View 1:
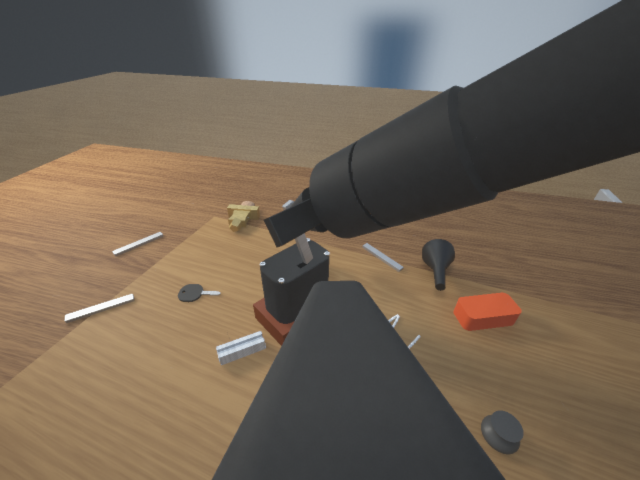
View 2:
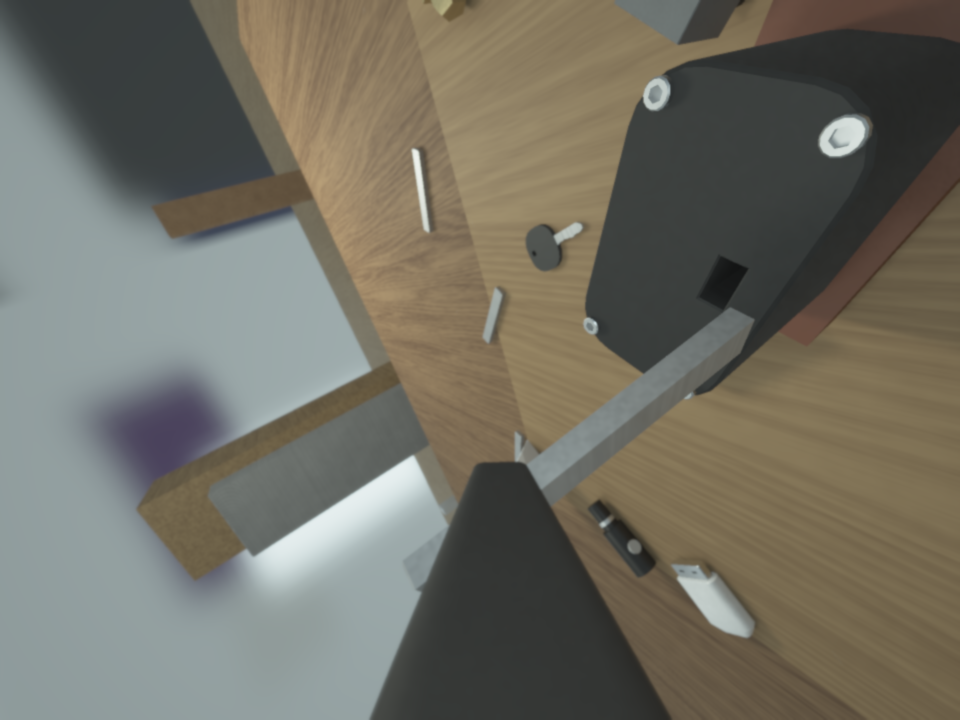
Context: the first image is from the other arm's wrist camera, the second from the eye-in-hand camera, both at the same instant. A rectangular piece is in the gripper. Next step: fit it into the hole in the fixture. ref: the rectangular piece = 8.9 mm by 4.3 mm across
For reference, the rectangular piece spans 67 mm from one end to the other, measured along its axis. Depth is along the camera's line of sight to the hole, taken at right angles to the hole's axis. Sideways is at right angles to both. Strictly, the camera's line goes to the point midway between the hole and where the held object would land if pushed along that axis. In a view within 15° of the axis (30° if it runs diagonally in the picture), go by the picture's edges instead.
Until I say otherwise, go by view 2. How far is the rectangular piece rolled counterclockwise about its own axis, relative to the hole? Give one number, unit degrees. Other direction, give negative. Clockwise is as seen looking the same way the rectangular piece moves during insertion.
+5
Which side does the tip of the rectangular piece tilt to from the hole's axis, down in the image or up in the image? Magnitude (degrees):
up, 1 degree
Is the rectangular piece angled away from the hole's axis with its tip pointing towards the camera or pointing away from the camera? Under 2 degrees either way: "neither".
towards
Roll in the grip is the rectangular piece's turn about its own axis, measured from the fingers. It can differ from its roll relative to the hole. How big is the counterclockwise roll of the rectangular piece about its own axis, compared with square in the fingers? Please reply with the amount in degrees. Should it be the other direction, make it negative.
-6
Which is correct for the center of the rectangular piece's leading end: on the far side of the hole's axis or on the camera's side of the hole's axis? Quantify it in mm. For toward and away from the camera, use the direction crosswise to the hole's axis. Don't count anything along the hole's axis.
camera's side, 3.0 mm
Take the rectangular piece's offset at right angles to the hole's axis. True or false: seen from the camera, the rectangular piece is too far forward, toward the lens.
True
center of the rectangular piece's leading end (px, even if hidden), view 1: (308, 260)
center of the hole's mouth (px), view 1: (302, 264)
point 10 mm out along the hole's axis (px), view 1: (302, 256)
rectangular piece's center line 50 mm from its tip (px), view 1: (293, 219)
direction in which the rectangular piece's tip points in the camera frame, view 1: [0.22, 0.70, 0.68]
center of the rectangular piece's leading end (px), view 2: (737, 329)
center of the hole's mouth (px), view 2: (721, 284)
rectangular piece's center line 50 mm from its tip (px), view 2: (512, 507)
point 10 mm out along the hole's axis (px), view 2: (693, 304)
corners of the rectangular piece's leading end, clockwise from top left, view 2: (733, 308), (753, 318), (740, 348), (722, 338)
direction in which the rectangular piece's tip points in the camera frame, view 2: [0.81, -0.56, 0.18]
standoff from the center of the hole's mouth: 10.5 mm
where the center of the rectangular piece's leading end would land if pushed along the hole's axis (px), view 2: (765, 306)
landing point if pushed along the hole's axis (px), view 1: (308, 268)
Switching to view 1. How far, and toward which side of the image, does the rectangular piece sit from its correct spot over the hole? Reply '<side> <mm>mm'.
right 5.7mm
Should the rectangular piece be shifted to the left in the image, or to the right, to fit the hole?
It should be shifted to the left.
